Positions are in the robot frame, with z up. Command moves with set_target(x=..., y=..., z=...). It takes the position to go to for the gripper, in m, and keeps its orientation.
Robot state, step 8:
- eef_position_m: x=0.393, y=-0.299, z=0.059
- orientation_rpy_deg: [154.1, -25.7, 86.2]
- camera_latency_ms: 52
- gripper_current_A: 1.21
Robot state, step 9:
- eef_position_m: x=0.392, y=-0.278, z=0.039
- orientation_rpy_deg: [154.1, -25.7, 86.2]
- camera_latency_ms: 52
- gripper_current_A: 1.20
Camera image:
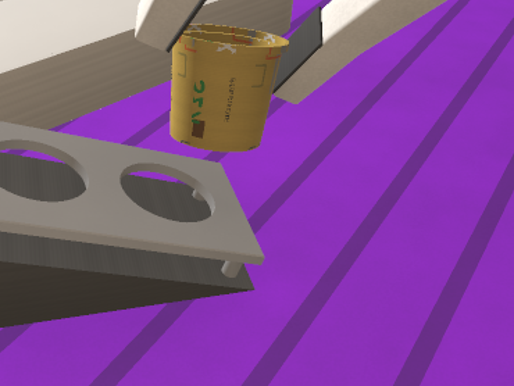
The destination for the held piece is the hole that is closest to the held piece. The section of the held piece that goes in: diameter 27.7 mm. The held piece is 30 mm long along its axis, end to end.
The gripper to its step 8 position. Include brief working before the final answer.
Now at x=0.392, y=-0.278, z=0.039
Move by x=0.001, y=-0.021, z=0.020
x: 0.392 + 0.001 = 0.393
y: -0.278 - 0.021 = -0.299
z: 0.039 + 0.020 = 0.059
Answer: set_target(x=0.393, y=-0.299, z=0.059)
